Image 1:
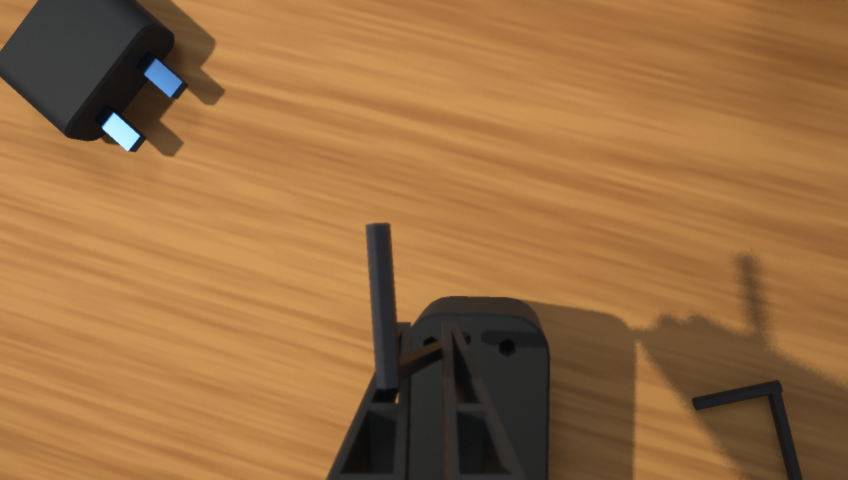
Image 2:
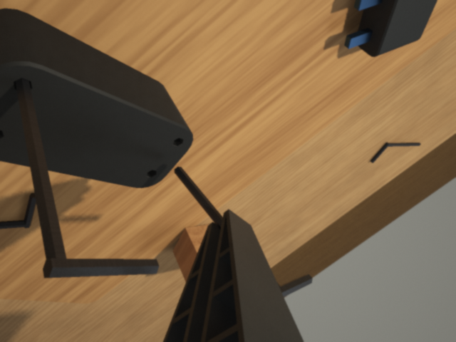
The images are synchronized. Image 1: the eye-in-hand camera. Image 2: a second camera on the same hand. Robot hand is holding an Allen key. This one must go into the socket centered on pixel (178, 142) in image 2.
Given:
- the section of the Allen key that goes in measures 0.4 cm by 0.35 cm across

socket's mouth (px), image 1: [431, 345]
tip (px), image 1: [464, 339]
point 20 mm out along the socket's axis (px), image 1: [423, 362]
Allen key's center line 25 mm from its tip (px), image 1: [444, 348]
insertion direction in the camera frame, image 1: [0.11, -0.04, 0.99]
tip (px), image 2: [177, 169]
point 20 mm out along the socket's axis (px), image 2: [196, 174]
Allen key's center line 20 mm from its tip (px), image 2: [202, 199]
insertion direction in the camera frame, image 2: [-0.44, -0.71, 0.55]
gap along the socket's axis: 7 mm
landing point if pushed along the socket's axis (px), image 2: [171, 158]
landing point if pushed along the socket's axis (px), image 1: [465, 333]
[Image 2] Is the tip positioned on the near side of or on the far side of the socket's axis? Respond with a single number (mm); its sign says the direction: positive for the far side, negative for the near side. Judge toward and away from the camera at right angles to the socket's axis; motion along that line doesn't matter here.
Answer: 8
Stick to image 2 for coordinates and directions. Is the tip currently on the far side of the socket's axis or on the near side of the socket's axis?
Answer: far side
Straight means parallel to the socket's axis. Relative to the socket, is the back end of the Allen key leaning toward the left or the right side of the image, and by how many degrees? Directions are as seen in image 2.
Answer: Toward the right side, 10 degrees
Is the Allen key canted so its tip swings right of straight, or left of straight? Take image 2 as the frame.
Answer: Left
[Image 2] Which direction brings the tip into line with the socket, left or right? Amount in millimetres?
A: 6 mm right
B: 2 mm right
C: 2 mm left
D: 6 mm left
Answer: A
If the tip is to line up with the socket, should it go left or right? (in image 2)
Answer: right
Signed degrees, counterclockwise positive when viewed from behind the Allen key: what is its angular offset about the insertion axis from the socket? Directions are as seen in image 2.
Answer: +6
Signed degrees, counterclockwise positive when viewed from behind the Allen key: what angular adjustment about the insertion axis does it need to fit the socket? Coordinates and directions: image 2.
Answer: -6
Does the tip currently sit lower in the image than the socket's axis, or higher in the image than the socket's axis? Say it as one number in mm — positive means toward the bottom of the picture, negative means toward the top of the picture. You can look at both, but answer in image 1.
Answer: -3
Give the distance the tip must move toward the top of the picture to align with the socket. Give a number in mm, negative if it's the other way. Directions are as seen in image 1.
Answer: -3
